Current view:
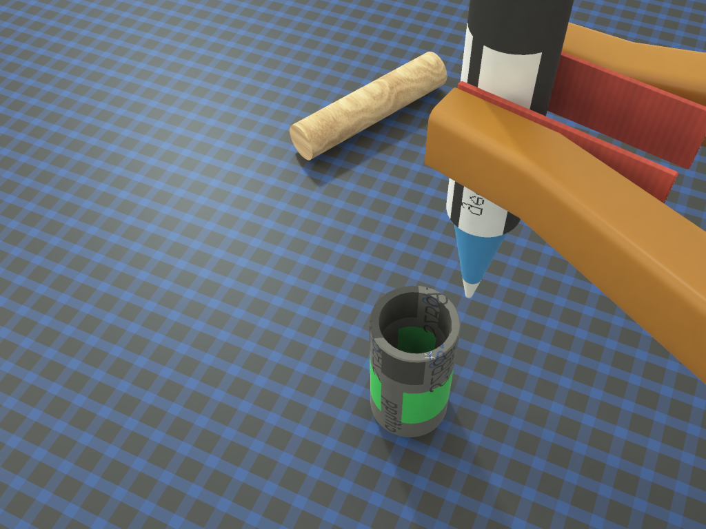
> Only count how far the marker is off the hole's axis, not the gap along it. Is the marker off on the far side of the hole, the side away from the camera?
No

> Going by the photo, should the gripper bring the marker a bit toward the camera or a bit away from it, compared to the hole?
A bit away from the camera, 6.8 mm.

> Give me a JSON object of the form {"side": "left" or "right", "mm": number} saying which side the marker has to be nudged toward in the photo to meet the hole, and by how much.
{"side": "left", "mm": 13.9}

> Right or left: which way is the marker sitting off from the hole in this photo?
right

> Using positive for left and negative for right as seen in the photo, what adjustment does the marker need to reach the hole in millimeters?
+13.9 mm
